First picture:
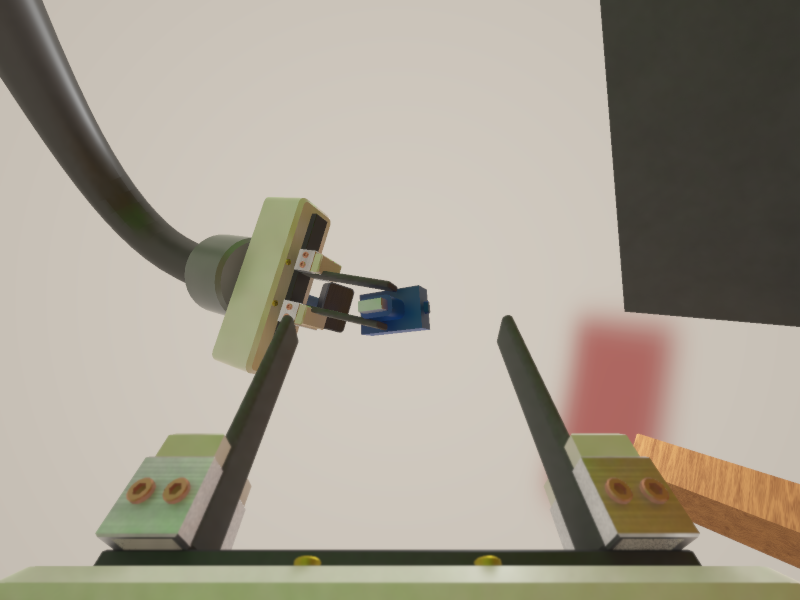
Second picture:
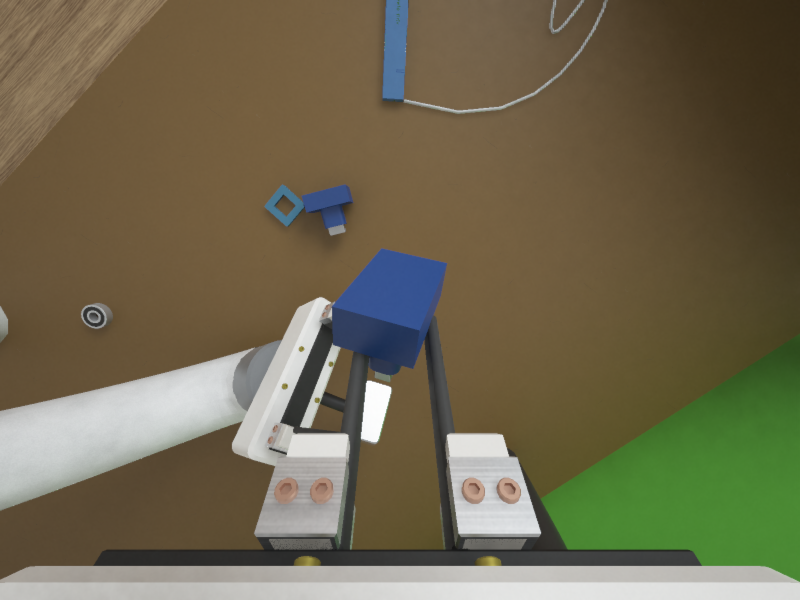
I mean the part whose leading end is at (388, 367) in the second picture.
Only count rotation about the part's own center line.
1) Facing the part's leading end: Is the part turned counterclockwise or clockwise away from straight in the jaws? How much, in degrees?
Counterclockwise, 17.7 degrees

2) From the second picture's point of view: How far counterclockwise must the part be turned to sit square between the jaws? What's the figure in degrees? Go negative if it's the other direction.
17.7
